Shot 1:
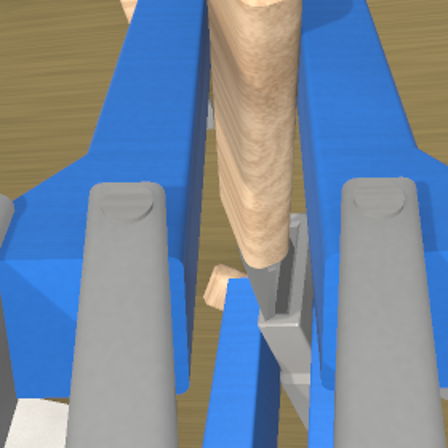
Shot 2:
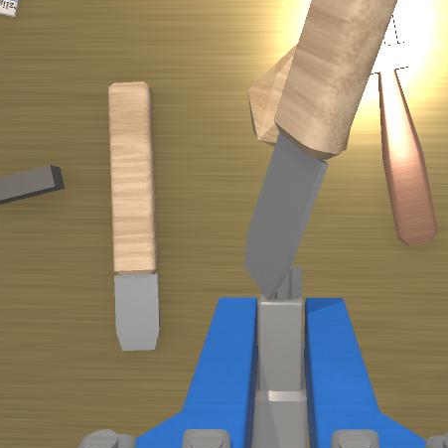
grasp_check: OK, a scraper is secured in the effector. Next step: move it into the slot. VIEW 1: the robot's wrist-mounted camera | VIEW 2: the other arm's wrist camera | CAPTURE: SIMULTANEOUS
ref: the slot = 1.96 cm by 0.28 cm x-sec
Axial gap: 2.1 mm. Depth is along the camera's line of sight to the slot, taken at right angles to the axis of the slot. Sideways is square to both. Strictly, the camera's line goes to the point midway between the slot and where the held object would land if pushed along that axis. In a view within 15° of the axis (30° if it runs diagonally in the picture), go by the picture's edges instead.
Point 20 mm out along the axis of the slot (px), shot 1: [259, 211]
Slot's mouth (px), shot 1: [285, 265]
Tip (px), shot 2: [256, 281]

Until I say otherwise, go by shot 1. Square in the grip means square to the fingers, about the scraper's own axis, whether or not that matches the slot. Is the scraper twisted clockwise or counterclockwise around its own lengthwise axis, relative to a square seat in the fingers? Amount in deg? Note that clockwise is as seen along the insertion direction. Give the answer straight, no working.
Counterclockwise, 21°
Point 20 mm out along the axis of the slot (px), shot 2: [282, 195]

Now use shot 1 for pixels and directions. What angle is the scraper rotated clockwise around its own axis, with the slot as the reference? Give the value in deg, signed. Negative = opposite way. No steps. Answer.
-29

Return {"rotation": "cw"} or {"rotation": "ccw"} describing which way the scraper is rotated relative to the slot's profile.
{"rotation": "ccw"}
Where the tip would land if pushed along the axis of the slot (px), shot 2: [256, 290]

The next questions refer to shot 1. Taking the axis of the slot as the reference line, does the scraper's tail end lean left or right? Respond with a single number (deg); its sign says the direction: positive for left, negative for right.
-10

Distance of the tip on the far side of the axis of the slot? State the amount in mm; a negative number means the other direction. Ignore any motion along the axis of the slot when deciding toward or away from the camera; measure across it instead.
-2

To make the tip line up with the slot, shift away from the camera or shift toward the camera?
Away

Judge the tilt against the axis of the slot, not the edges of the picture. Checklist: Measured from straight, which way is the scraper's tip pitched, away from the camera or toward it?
The tip is pitched 17° away from the camera.

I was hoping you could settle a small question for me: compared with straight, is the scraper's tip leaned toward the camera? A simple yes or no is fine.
No
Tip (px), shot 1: [254, 288]
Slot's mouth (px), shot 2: [282, 281]
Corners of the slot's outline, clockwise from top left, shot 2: [277, 268], [289, 268], [287, 297], [274, 297]
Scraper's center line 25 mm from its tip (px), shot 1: [253, 239]
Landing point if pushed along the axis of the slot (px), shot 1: [257, 294]

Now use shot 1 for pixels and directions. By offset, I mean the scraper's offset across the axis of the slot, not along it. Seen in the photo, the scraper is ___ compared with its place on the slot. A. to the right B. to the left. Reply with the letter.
B

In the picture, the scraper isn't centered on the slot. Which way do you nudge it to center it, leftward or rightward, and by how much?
Rightward, 8 mm
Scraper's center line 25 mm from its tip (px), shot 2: [292, 176]

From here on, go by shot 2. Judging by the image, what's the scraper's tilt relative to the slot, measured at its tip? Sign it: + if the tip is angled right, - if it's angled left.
-17°

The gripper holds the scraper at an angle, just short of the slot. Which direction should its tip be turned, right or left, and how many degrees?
Right, 17 degrees
